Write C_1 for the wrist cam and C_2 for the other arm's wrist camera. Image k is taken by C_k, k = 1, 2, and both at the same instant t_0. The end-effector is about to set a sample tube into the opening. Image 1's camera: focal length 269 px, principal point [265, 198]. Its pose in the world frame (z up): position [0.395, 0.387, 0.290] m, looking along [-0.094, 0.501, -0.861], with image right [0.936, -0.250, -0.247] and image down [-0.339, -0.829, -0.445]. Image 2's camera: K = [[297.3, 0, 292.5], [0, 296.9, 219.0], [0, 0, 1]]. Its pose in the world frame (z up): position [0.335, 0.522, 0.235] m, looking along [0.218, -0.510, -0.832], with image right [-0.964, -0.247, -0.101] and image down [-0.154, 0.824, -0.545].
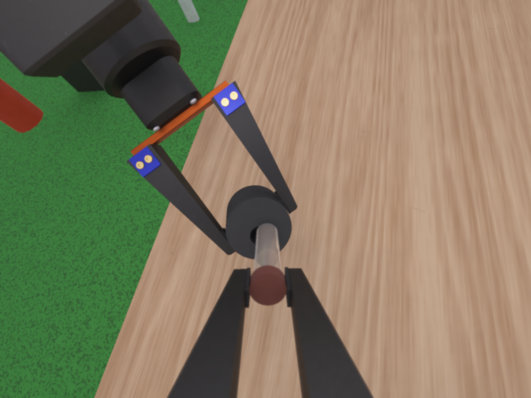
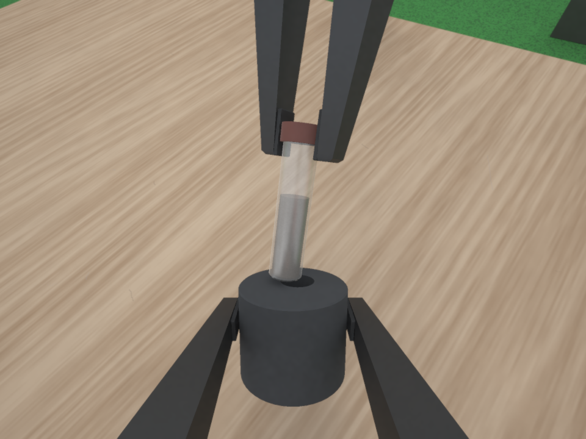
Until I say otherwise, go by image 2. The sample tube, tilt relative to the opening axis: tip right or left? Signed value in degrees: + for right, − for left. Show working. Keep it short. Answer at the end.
Tip at [284, 275]
50 mm back along its center line: [297, 175]
If it were straight, that would be at [284, 174]
The difference has a component of 12.4 px right
At about 2.14 px/mm, that's 12.4 / 2.14 = 5.8 mm
Its back end leans asin(5.8 / 50) = 7° that way, so its tip points left
So: -7
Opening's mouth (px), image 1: [260, 235]
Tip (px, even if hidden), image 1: [267, 232]
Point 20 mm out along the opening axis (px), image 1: [263, 246]
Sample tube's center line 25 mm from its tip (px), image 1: [267, 247]
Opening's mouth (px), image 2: [297, 280]
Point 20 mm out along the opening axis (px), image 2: [297, 242]
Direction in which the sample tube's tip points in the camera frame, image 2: [-0.12, 0.97, 0.21]
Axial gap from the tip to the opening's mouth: 2.8 mm
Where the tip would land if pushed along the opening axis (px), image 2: [284, 281]
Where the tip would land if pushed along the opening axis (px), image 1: [266, 230]
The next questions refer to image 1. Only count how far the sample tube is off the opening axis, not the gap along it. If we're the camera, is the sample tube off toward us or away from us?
toward us
